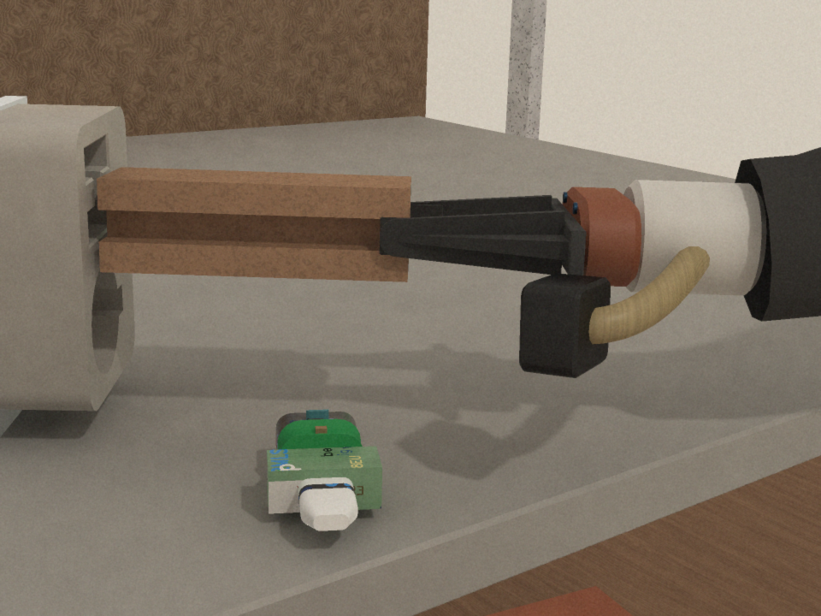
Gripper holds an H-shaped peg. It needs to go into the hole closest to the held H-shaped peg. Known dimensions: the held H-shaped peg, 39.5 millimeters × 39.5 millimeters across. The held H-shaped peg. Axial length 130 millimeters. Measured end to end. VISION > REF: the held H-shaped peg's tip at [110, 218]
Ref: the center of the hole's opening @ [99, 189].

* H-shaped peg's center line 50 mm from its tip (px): [226, 221]

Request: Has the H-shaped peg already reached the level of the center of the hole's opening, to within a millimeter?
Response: no
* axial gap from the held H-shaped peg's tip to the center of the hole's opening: 3.9 mm
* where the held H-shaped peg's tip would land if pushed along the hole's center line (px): [101, 217]
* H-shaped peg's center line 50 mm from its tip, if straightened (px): [226, 220]

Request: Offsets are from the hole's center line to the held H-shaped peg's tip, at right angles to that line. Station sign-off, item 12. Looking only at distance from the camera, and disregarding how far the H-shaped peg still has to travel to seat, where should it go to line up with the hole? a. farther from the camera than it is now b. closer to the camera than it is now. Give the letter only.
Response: b

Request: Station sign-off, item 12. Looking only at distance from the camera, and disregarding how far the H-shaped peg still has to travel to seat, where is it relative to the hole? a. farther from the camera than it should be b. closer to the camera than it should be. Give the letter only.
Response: a

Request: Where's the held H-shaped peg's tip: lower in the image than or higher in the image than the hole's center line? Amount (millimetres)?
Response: lower, 12.3 mm

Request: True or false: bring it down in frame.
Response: False

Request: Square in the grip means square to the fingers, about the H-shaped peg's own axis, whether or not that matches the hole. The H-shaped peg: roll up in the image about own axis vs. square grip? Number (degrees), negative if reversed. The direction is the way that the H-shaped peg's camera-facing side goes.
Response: -1

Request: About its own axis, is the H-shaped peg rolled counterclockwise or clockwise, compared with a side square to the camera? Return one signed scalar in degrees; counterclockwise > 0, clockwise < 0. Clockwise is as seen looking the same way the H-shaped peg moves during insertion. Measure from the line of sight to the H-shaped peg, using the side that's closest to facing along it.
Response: 10

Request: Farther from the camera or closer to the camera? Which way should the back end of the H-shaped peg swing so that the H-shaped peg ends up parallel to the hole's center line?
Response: farther

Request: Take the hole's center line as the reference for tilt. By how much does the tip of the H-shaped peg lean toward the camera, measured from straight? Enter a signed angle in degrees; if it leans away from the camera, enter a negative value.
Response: -2°

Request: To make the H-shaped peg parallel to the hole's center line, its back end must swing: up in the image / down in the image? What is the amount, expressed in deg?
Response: up, 1°

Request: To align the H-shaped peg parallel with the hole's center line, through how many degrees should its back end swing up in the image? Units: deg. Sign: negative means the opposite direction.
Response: 1

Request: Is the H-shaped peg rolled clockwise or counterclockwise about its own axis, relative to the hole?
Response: clockwise
